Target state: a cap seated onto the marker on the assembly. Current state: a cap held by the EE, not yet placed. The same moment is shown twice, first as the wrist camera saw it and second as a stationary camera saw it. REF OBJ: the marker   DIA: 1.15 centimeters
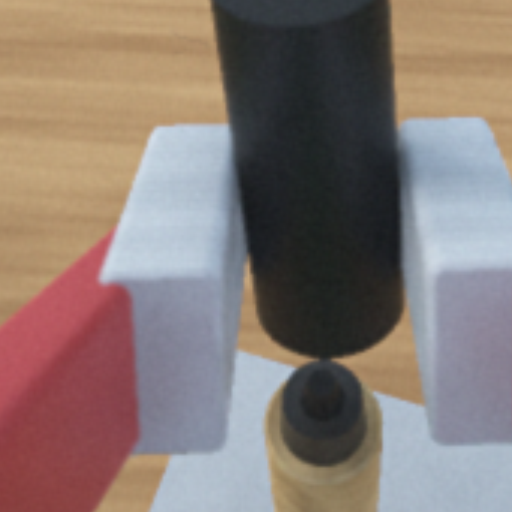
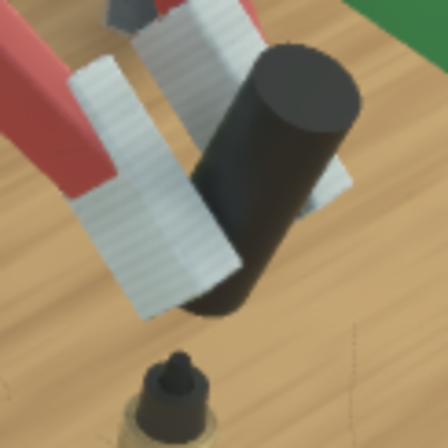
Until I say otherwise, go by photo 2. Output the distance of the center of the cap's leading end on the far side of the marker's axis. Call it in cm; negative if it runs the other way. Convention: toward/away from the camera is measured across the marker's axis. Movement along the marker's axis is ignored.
-0.19
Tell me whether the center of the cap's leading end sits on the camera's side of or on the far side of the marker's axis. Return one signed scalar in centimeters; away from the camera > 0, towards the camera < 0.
-0.19
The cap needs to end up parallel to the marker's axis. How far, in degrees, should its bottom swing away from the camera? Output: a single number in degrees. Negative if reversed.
-6
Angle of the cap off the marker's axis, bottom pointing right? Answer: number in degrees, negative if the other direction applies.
-15
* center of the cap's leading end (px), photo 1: [330, 299]
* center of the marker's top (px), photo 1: [322, 382]
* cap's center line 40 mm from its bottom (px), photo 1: [302, 12]
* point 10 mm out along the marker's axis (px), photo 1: [320, 348]
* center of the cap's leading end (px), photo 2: [197, 274]
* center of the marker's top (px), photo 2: [180, 358]
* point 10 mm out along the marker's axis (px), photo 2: [187, 311]
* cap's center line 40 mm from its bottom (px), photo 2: [295, 108]
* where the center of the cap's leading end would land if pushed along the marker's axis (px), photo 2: [182, 367]
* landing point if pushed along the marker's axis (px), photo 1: [332, 370]
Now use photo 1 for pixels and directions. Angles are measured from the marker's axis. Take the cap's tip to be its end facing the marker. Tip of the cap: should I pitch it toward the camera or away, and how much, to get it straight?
Away, 16°
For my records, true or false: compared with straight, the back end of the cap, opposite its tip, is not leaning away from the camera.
False
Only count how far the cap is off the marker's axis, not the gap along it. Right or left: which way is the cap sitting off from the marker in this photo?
right
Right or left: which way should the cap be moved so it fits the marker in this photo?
left
